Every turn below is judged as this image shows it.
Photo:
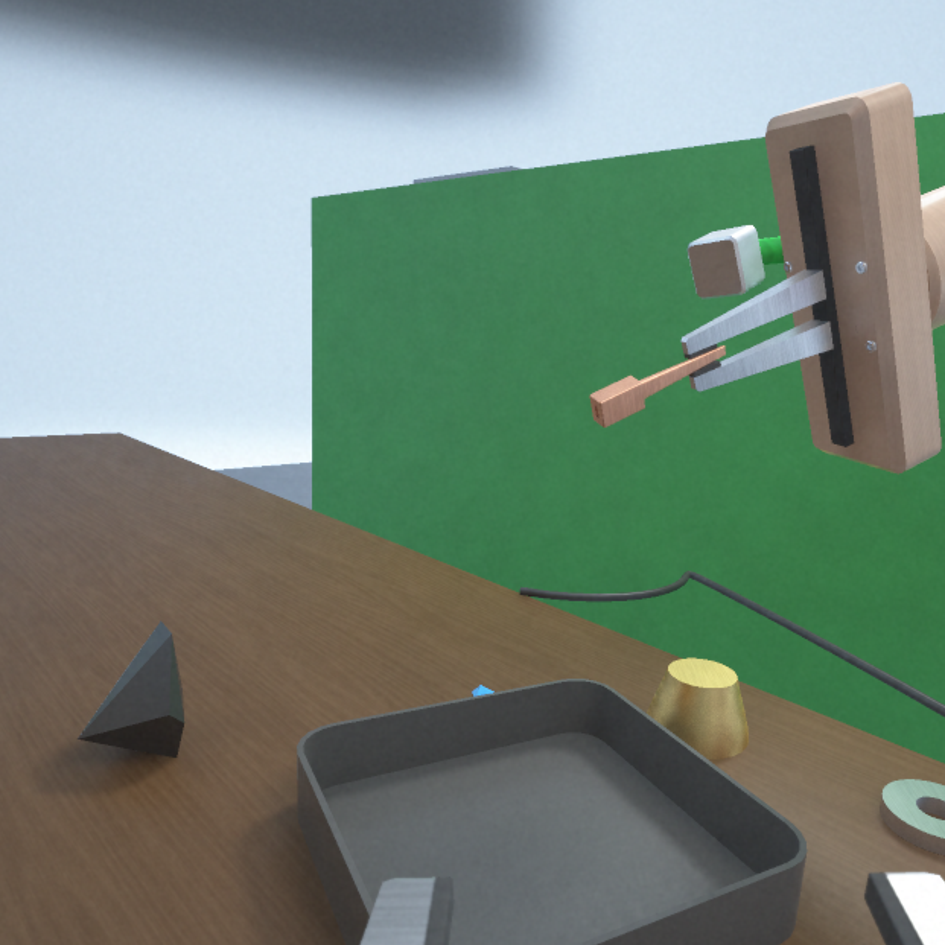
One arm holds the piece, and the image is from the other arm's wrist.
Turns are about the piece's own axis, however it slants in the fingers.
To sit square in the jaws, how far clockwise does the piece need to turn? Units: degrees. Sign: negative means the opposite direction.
-16
